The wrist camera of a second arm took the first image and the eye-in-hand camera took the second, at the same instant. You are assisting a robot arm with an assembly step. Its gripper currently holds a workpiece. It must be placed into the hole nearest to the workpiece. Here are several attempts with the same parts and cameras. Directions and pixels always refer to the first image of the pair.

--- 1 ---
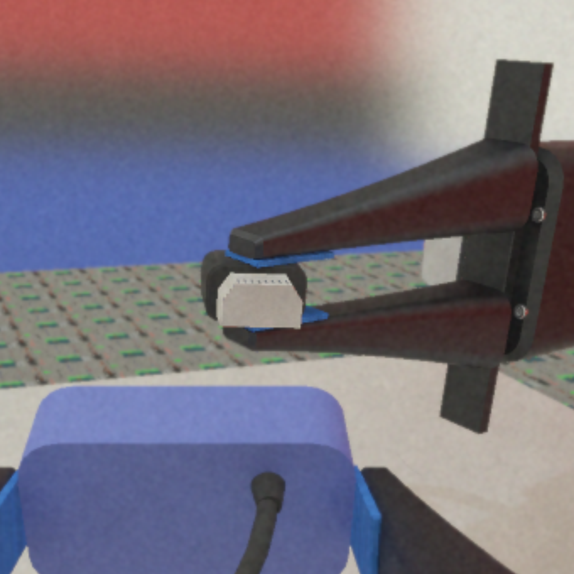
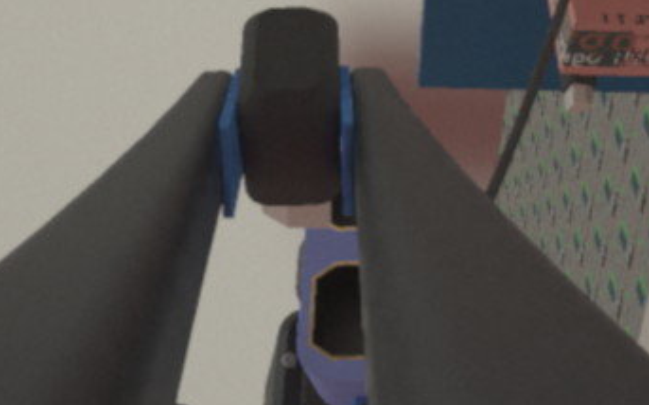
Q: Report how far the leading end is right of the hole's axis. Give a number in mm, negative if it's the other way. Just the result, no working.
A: 1.4
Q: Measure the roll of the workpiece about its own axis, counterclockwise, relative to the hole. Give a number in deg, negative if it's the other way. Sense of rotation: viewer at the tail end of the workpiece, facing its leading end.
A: 4
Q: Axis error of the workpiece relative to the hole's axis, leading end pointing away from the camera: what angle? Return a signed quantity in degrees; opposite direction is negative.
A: -10
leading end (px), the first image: (262, 305)
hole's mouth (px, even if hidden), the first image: (264, 425)

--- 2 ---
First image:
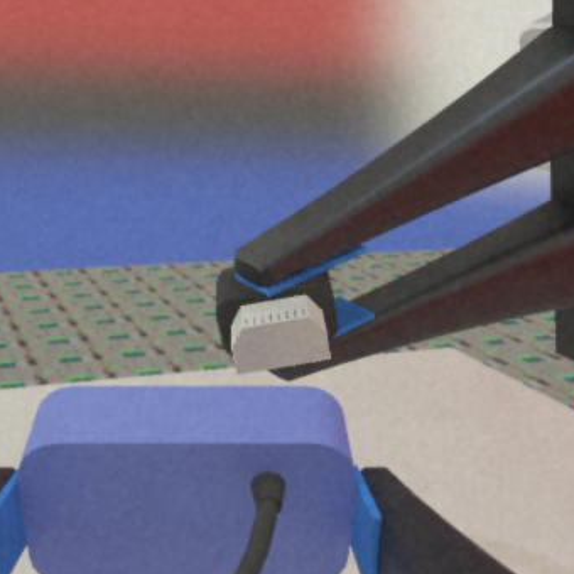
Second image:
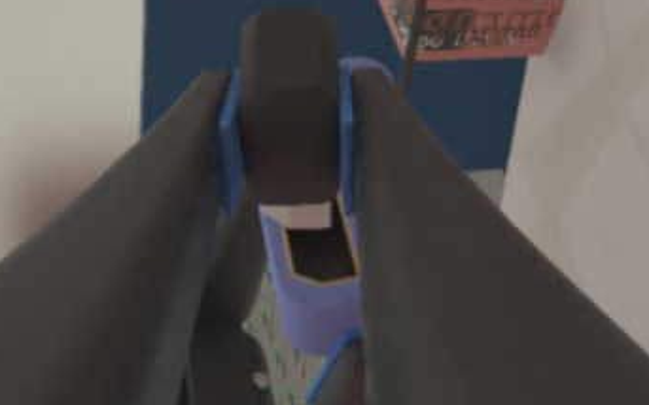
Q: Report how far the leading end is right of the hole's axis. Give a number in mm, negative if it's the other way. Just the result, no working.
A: 4.7
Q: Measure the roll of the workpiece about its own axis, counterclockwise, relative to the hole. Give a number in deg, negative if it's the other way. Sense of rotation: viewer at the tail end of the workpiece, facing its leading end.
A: -11
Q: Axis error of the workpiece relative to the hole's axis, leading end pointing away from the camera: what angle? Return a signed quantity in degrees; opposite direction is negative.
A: 0
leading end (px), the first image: (279, 345)
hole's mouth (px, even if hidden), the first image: (264, 425)

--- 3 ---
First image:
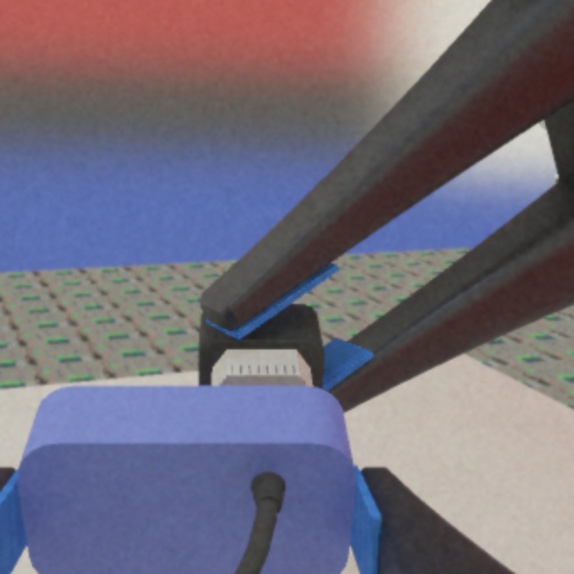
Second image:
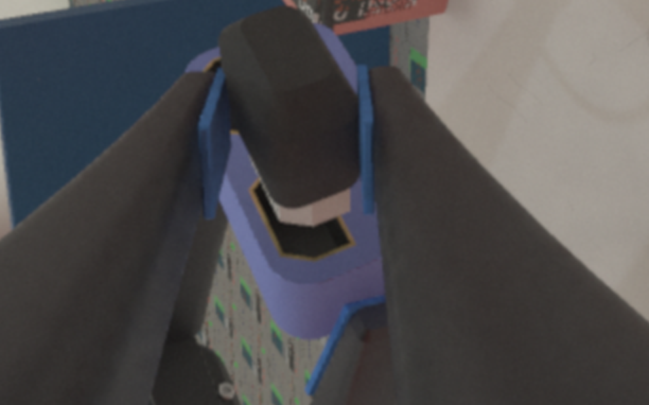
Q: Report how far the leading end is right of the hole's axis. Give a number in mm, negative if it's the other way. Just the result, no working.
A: 0.0
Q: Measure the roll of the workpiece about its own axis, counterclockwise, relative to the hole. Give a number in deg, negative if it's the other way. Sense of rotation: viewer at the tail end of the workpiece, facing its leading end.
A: 0
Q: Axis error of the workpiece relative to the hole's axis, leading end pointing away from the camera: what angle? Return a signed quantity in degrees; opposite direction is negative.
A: 0
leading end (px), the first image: (262, 399)
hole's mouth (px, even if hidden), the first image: (264, 425)

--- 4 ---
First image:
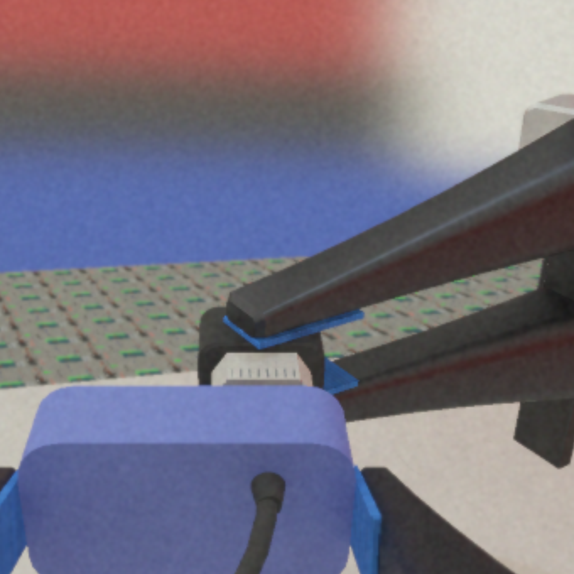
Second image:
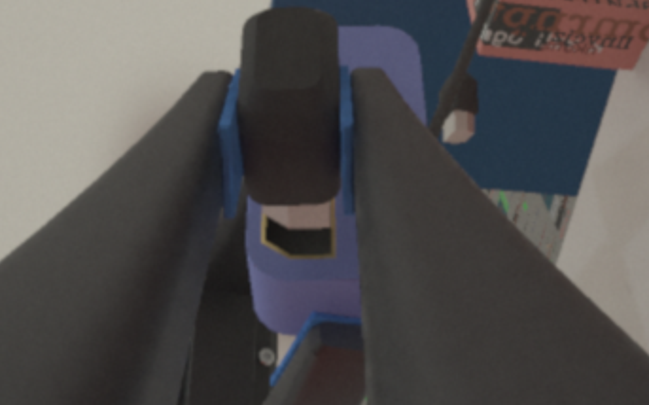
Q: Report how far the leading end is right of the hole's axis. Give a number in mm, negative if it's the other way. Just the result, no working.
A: 0.0
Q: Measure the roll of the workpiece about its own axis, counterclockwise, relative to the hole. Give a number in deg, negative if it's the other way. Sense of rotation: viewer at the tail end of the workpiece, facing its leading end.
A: 0
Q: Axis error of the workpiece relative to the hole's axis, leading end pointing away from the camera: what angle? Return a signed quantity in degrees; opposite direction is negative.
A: 0
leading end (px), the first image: (262, 403)
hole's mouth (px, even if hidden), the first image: (264, 425)

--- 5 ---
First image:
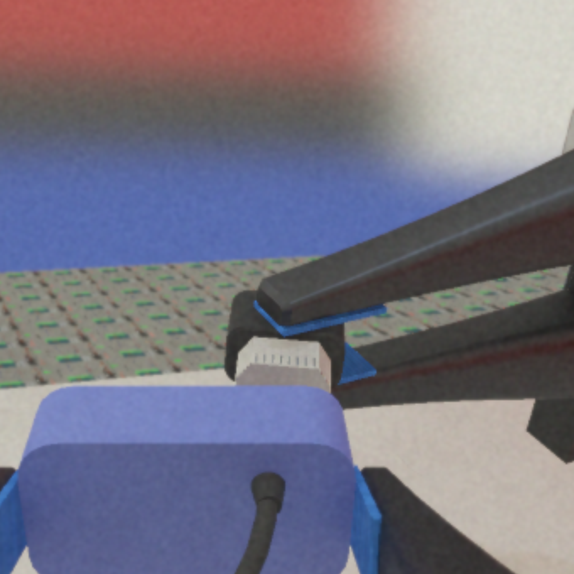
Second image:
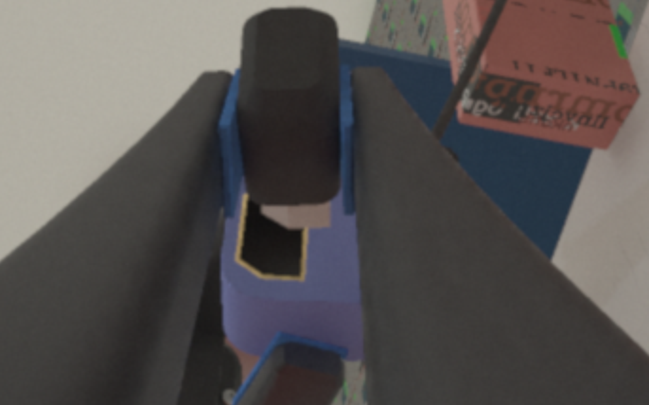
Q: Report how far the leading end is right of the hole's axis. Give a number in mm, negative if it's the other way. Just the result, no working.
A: 4.6
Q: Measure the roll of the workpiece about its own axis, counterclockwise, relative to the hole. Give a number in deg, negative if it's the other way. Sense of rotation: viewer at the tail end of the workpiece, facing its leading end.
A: 3
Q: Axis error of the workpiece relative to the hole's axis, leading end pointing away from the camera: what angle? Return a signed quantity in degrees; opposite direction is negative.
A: 3
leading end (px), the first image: (282, 387)
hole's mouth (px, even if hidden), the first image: (264, 425)
